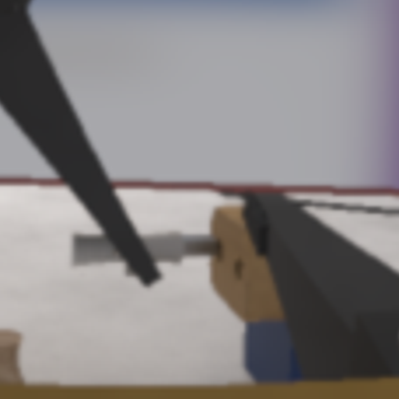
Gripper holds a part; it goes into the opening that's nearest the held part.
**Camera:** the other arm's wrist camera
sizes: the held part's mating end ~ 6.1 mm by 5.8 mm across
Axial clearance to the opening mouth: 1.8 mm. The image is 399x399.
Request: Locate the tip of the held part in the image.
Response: [214, 246]

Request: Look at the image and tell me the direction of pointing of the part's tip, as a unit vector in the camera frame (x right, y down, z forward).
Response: [0.99, -0.01, 0.15]

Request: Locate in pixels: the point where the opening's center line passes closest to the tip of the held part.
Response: [212, 251]

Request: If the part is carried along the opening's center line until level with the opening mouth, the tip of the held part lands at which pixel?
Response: [220, 245]

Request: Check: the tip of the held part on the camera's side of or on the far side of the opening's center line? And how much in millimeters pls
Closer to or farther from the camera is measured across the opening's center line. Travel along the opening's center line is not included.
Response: Can't tell exactly from this view: probably between 5.0 mm to the camera's side and 10.0 mm to the far side. I'd look again from closer, or from another side.

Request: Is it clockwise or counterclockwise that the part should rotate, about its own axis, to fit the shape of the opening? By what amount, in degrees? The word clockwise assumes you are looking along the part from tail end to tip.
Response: Unclear from this view: somewhere between 26.0° clockwise and 43.0° counterclockwise. I'd look again from closer, or from another side.

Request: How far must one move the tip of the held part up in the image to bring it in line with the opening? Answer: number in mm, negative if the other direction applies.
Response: -1.3
